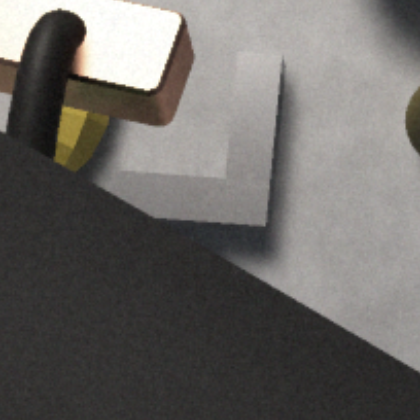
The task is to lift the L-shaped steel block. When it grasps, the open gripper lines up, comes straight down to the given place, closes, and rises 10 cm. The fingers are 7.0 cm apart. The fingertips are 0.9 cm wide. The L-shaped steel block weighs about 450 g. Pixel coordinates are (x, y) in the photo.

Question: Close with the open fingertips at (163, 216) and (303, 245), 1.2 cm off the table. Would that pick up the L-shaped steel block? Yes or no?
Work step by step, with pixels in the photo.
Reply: Way in: a finger hits the L-shaped steel block at (158, 218).
Answer: No
